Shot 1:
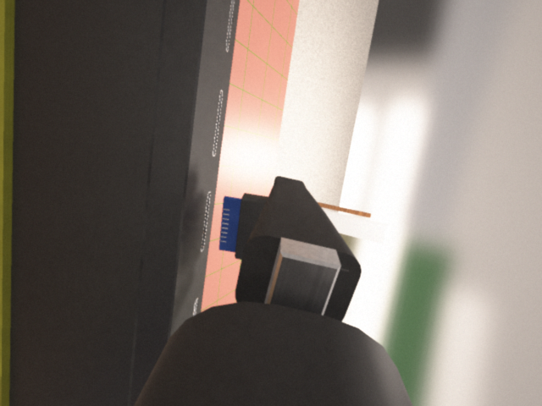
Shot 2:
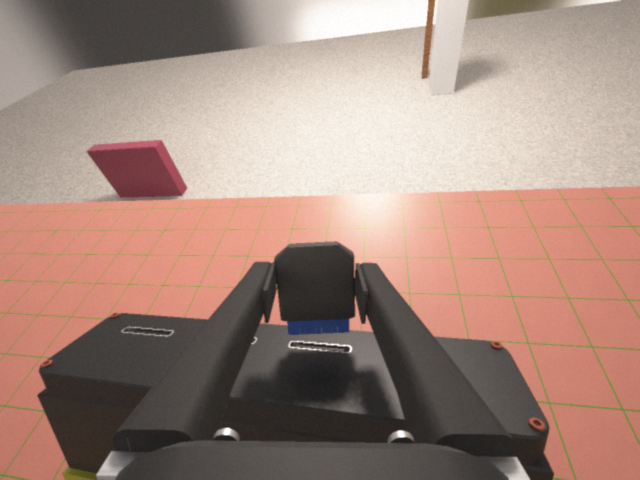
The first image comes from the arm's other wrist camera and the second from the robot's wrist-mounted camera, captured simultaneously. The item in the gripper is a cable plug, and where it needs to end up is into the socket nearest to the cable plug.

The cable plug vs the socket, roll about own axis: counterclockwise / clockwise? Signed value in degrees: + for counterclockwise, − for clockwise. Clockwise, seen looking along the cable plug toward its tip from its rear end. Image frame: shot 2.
11.3
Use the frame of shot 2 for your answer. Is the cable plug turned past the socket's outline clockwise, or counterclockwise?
counterclockwise
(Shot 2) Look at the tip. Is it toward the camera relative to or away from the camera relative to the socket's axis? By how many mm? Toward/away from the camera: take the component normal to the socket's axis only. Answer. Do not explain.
away, 1.1 mm
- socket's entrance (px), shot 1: [205, 221]
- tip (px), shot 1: [221, 223]
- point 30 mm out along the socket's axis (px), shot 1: [258, 230]
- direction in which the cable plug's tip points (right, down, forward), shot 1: [-0.99, -0.16, 0.02]
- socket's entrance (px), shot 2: [319, 346]
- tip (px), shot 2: [318, 331]
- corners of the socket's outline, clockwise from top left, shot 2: [291, 341], [350, 346], [350, 352], [288, 346]
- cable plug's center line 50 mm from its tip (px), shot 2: [313, 244]
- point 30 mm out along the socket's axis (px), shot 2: [316, 298]
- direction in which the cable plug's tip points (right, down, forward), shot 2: [0.06, 0.94, 0.33]
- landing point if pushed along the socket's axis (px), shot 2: [319, 345]
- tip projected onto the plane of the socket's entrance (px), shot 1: [206, 221]
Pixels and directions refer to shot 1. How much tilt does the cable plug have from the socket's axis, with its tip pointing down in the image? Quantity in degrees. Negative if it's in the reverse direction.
0.0
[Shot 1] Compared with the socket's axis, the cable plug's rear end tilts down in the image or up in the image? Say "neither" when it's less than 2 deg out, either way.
neither
